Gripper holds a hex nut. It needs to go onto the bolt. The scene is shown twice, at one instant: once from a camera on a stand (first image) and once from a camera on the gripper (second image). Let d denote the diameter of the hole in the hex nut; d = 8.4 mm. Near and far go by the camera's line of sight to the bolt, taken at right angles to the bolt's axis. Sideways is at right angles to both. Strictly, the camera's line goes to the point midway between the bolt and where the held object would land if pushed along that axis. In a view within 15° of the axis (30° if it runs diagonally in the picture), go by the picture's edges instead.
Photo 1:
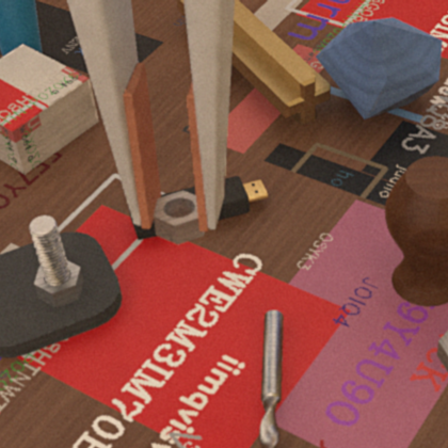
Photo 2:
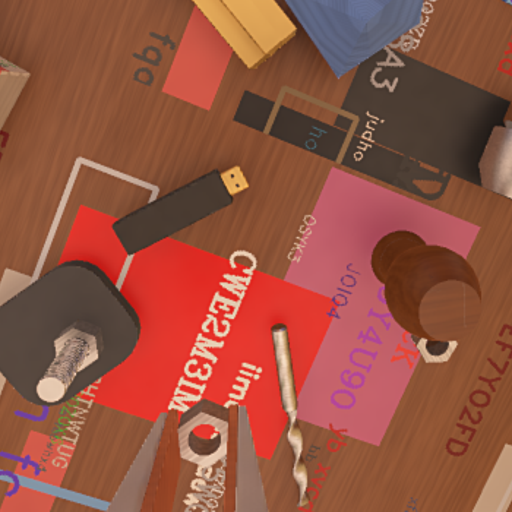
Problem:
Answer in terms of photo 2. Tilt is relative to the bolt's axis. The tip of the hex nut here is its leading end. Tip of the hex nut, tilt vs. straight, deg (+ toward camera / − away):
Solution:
-4°
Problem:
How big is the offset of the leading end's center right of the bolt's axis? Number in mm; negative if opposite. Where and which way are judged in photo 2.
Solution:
42.9
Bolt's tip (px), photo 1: (42, 224)
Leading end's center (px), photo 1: (181, 227)
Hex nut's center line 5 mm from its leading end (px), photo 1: (179, 213)
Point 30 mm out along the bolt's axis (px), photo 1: (19, 143)
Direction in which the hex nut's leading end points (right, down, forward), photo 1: [0.08, 0.73, 0.68]
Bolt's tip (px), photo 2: (50, 389)
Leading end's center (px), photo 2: (206, 424)
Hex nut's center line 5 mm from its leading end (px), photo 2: (205, 435)
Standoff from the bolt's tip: 9.4 mm
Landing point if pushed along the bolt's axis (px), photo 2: (208, 402)
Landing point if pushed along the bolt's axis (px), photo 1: (185, 251)
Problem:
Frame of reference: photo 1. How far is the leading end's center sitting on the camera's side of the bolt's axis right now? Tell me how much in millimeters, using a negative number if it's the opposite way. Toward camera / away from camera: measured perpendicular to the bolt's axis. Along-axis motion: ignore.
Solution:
23.0
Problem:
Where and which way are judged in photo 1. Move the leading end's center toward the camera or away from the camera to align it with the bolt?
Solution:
Away
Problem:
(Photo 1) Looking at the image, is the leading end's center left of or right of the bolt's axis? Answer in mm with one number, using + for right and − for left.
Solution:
37.5
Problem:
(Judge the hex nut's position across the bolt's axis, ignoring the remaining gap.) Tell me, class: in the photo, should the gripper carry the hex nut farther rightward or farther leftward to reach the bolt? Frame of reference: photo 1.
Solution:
It should carry it farther leftward.
